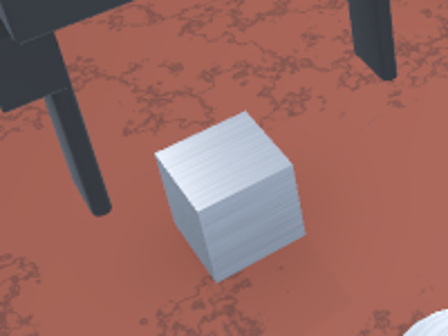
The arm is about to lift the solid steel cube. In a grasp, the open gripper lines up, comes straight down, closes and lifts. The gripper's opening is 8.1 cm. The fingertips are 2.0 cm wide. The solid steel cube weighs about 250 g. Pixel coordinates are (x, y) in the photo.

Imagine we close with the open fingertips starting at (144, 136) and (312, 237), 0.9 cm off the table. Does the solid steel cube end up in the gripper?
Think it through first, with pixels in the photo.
Way in: clear.
The fingers overlap it by 2.2 cm from their tips.
Width at the pads: 3.3 cm
Once gripped, the pads press on it head-on.
Weight: about 250 g
Center of mass: (231, 194), 0.7 cm horizontally from the middle of where it's gripped
The pads can hold that.
Answer: Yes.
